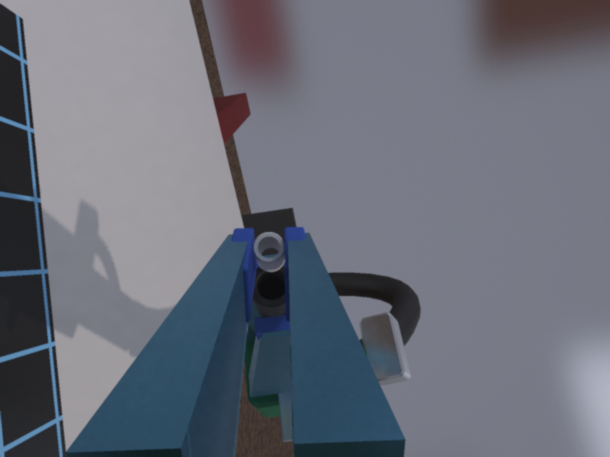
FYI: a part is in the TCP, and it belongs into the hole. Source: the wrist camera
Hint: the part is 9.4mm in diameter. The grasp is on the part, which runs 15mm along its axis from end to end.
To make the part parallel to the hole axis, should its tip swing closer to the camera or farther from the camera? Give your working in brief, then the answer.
If it were straight, the part would be seen about 18° from end-on
It's seen about 12° from end-on
Its rear end leans 18 - 12 = 6° closer to the camera, so its tip points farther from the camera
Answer: Closer

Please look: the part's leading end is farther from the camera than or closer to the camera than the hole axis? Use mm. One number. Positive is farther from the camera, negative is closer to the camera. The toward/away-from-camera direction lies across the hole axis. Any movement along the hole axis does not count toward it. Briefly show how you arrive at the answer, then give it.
Tip at [270, 257], hole at [271, 284]
Gap along the axis ≈ 4.0 mm
Pushed straight in, it lands at [271, 261]
Its miss has a component of 22.9 px farther from the camera
Scale that way ≈ 2.91 px/mm
Offset = 22.9 / 2.91 = 7.9 mm
Answer: 7.9
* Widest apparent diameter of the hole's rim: 31 px
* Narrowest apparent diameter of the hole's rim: 29 px
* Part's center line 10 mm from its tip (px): [269, 250]
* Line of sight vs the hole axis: 15 deg
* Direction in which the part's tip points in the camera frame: [-0.03, 0.27, 0.96]
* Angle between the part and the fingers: 36 deg
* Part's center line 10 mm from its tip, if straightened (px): [268, 247]
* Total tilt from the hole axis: 6 deg
